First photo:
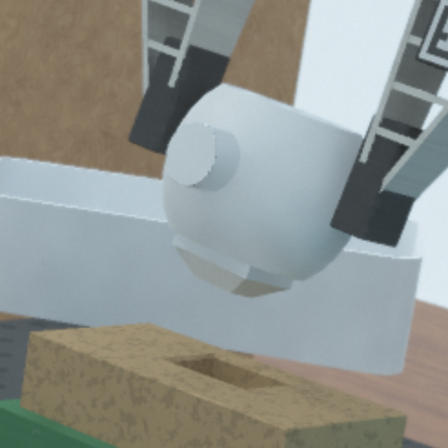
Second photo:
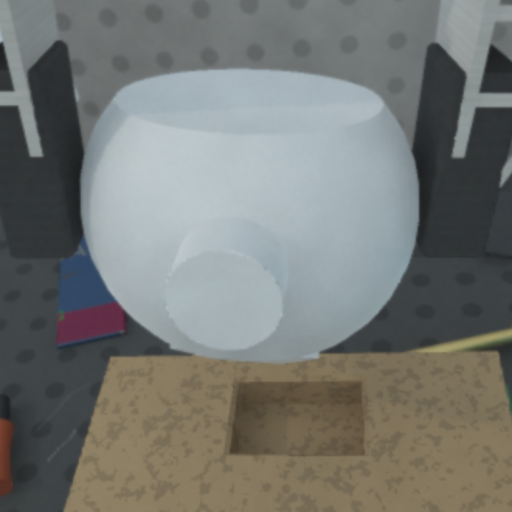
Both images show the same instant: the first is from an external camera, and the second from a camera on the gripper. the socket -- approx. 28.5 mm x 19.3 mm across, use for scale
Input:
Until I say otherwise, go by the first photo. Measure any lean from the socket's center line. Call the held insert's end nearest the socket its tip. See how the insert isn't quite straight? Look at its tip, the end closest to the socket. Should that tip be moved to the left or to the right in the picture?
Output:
Right

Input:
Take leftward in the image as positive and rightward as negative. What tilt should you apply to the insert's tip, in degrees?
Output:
-12°
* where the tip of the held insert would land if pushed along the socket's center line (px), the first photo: x=210, y=362
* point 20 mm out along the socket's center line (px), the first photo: x=241, y=296
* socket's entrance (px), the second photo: x=297, y=413
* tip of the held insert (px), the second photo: x=249, y=347

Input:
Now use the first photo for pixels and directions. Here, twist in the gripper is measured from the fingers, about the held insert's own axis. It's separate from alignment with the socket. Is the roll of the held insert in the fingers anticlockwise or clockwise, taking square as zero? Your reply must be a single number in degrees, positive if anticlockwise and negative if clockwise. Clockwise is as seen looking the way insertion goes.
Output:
-7
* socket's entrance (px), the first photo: x=229, y=370
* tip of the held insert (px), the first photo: x=222, y=286
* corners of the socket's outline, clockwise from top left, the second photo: x=238, y=379, x=362, y=378, x=364, y=452, x=228, y=451
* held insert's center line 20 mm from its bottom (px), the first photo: x=250, y=215

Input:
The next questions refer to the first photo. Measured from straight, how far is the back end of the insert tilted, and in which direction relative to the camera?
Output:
5°, away from the camera
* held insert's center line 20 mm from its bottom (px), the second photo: x=249, y=261
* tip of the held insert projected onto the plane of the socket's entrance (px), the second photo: x=261, y=408

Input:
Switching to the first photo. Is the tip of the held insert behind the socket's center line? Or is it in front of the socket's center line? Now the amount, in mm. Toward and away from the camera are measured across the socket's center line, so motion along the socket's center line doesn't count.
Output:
6 mm behind

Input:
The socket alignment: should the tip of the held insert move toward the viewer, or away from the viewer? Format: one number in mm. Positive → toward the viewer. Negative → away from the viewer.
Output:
6
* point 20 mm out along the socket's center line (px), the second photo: x=289, y=354

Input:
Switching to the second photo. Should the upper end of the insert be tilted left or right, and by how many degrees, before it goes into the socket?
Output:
Left, 8 degrees

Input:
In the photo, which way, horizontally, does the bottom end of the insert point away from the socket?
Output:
Left
